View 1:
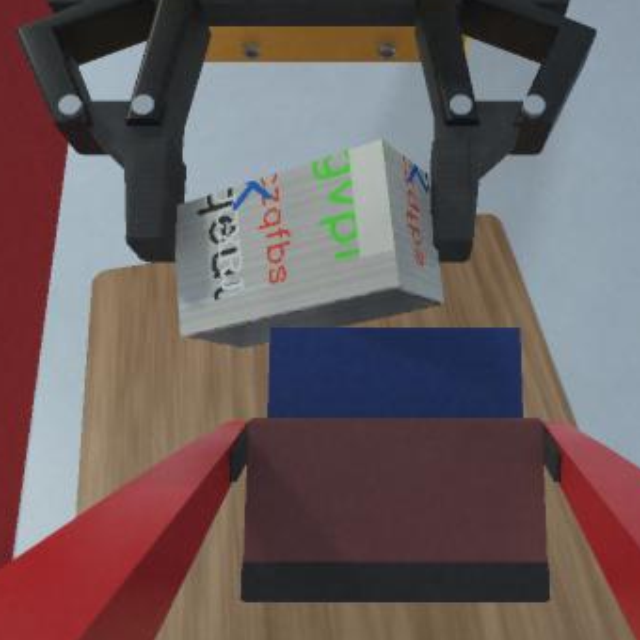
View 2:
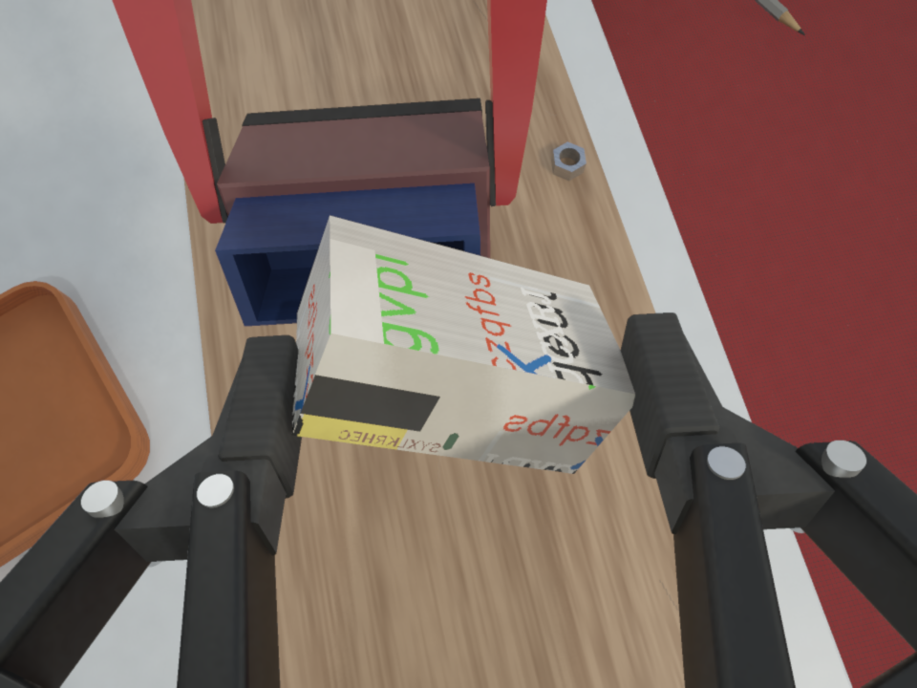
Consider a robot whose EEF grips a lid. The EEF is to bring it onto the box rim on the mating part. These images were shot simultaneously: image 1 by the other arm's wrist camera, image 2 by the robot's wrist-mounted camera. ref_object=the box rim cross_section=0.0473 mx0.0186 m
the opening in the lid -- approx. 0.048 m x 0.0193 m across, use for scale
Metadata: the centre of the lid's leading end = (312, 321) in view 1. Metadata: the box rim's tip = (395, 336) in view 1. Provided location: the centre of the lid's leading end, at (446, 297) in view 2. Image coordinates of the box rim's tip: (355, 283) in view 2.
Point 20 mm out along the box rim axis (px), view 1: (395, 241)
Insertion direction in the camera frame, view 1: [0.00, 0.98, -0.19]
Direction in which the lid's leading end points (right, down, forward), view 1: [0.11, 0.98, -0.19]
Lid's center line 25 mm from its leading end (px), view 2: (468, 398)
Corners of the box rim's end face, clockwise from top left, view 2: (214, 250), (480, 234), (482, 312), (244, 326)
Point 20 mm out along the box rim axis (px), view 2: (345, 359)
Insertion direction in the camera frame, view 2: [-0.03, -0.70, 0.71]
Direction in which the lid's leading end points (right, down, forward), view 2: [-0.14, -0.69, 0.71]
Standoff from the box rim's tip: 4 mm
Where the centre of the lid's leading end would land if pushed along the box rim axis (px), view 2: (446, 285)
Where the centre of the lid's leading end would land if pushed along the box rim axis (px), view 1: (311, 338)

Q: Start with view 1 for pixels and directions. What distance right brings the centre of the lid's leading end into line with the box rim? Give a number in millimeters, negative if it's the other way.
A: 17

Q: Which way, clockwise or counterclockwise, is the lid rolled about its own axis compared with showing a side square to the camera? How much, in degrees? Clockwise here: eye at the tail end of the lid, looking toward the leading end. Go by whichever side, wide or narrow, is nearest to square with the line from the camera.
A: Clockwise, 31 degrees

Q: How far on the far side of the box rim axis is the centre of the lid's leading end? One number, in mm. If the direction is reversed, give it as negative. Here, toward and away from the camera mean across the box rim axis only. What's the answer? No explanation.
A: 3

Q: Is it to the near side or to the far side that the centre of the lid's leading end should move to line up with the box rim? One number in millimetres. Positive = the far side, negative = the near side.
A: -3

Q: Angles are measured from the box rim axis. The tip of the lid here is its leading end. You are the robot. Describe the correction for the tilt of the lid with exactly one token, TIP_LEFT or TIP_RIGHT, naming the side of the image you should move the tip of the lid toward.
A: TIP_LEFT

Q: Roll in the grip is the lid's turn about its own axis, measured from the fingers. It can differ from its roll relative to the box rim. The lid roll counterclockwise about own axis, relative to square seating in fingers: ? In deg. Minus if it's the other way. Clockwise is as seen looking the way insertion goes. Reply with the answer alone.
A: -26

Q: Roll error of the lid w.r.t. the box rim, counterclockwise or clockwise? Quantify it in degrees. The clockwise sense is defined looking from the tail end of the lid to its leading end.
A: Clockwise, 26 degrees

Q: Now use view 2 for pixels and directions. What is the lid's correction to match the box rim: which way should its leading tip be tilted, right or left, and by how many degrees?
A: Right, 6 degrees

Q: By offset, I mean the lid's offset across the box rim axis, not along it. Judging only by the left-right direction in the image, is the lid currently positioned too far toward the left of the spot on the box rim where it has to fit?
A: No

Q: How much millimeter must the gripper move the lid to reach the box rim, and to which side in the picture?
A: 17 mm to the left
